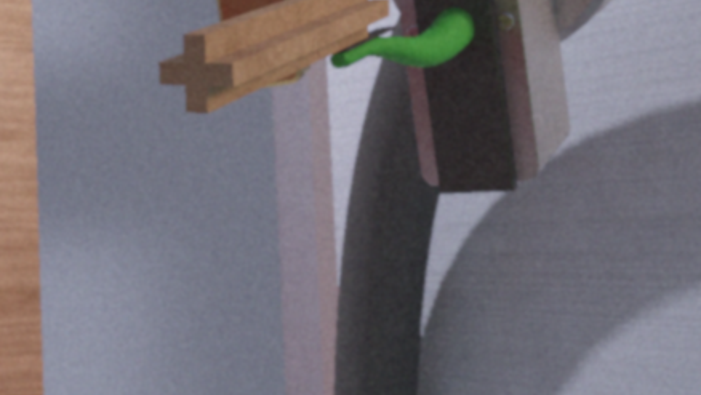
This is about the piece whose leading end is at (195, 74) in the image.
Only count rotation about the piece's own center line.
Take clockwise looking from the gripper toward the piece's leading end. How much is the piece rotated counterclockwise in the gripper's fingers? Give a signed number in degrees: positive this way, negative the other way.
8

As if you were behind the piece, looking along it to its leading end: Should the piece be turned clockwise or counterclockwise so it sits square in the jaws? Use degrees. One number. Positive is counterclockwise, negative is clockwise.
-8

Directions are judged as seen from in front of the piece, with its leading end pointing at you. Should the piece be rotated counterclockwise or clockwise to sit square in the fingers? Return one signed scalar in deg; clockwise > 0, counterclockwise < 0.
-8

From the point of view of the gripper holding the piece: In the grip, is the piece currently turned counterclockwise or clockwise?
Counterclockwise
